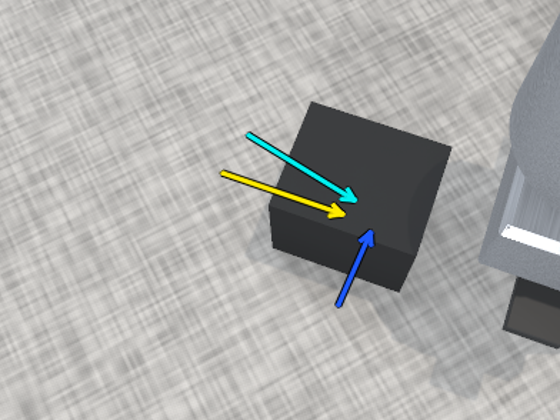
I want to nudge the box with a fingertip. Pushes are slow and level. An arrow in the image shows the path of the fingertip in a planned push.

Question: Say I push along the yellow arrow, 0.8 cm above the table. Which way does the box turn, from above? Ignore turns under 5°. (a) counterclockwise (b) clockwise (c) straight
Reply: c

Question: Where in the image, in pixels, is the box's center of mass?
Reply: [356, 200]

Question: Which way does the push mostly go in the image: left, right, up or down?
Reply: right

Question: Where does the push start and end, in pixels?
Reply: From [222, 173] to [342, 214]
